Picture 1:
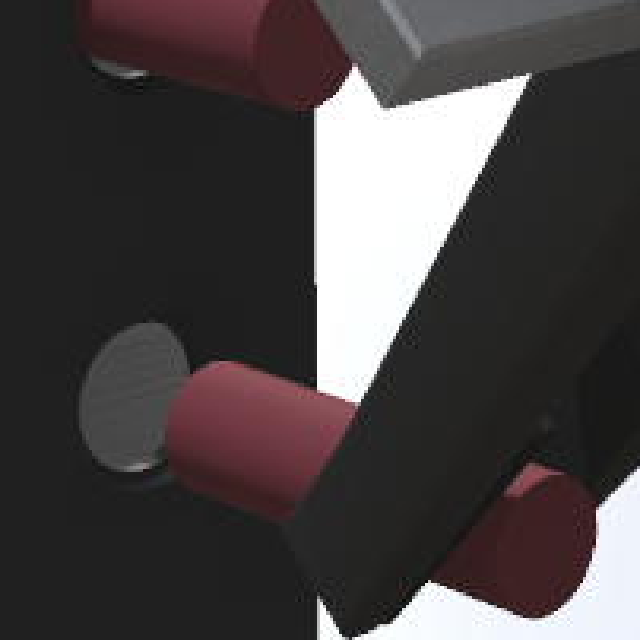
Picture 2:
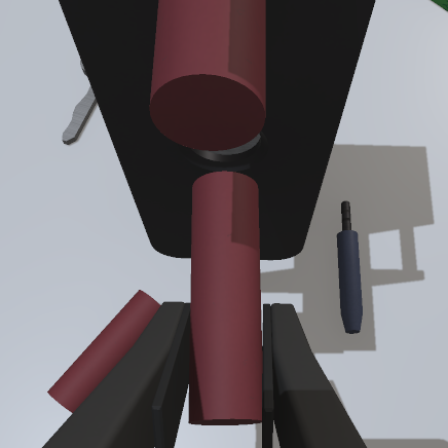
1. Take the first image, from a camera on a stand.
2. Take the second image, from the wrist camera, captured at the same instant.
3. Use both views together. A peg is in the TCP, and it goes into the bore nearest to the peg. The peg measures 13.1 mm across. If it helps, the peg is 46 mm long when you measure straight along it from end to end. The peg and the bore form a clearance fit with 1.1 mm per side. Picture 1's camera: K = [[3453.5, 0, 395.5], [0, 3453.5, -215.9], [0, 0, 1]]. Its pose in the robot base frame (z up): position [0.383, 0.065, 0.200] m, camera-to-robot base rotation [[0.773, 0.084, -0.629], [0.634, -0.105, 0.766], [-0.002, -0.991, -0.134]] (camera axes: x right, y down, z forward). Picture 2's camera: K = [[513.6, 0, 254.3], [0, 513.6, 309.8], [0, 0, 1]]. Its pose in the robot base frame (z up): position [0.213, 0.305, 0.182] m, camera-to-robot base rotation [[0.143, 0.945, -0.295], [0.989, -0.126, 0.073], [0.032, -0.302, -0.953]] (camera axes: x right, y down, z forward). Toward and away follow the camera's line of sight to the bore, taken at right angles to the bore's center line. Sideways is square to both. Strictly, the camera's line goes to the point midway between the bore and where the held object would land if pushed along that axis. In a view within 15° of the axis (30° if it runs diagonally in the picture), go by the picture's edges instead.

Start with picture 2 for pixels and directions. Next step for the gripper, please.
It's lined up and straight, so push it straight in.
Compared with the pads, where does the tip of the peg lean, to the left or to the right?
Left
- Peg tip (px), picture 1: [214, 426]
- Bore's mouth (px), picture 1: [150, 400]
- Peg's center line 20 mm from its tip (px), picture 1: [351, 475]
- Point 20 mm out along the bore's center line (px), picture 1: [277, 448]
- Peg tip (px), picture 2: [225, 189]
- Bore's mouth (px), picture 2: [223, 146]
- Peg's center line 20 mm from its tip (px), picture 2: [225, 283]
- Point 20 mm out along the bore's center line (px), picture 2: [220, 235]
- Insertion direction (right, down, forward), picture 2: [0.01, -0.95, 0.30]
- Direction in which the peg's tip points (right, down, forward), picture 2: [-0.02, -0.96, 0.29]
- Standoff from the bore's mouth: 9.6 mm
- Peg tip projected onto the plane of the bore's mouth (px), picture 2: [226, 148]
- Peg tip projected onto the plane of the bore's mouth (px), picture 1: [155, 403]
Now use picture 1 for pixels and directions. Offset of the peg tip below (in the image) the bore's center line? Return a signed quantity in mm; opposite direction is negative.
0.1
